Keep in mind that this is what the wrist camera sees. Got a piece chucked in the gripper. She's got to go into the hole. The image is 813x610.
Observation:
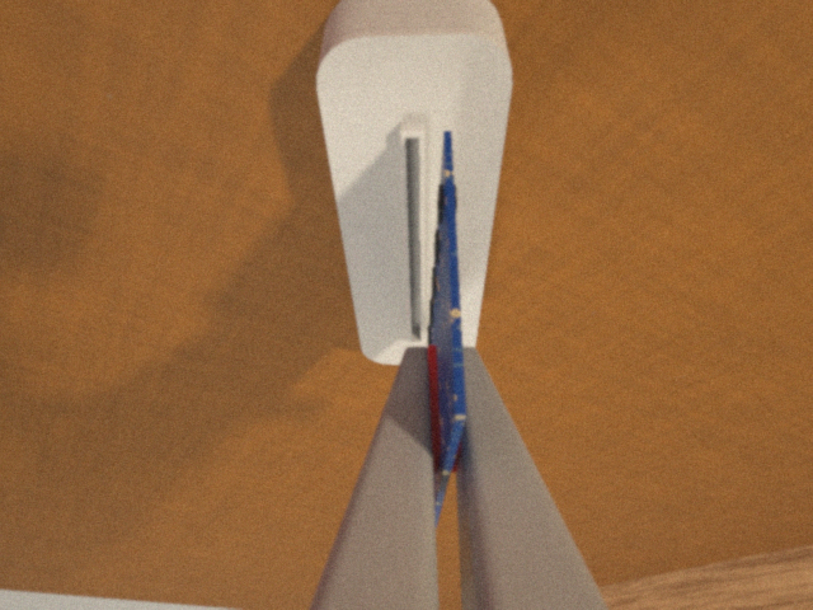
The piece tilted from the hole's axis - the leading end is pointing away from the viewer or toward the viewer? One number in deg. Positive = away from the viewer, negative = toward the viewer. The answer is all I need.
-4
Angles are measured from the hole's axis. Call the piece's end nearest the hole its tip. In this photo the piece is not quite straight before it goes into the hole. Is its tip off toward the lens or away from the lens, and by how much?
Toward the lens, 4°
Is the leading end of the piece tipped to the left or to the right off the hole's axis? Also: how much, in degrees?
right, 1°
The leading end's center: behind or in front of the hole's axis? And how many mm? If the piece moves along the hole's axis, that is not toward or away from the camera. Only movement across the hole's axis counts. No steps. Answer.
in front, 9 mm
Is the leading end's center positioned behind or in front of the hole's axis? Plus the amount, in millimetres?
in front, 9 mm
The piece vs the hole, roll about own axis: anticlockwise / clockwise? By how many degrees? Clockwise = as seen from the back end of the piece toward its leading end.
clockwise, 2°
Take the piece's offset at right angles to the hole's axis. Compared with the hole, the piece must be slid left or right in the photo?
Left
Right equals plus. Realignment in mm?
-6 mm
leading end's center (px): (436, 255)
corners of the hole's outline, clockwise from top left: (405, 139), (419, 139), (420, 340), (411, 340)
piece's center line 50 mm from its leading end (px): (441, 436)
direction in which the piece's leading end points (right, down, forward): [0.01, -0.84, 0.54]
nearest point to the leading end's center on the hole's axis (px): (415, 277)
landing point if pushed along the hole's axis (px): (436, 239)
